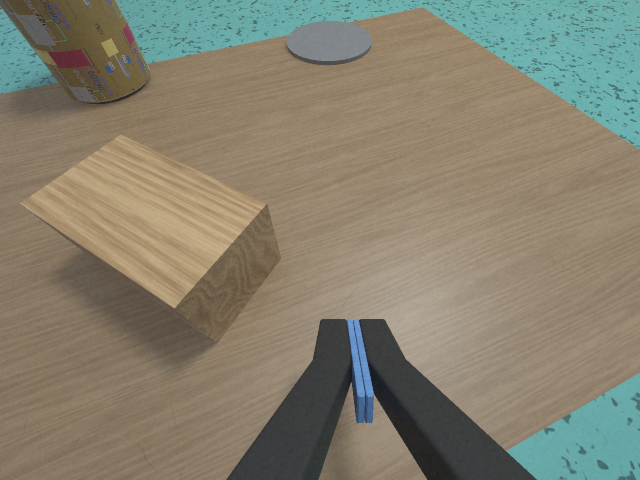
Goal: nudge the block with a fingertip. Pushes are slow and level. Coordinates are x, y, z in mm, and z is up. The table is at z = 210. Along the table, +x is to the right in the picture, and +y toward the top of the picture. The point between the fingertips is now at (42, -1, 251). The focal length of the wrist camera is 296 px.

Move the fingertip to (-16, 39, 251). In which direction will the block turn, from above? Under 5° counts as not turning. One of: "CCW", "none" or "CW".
none

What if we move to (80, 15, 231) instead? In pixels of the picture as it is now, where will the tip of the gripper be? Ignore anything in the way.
(431, 308)

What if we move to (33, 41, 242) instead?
(326, 245)

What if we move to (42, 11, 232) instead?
(347, 315)

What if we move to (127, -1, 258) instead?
(600, 322)

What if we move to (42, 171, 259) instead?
(337, 66)

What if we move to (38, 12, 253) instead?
(342, 294)

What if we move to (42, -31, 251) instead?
(358, 428)
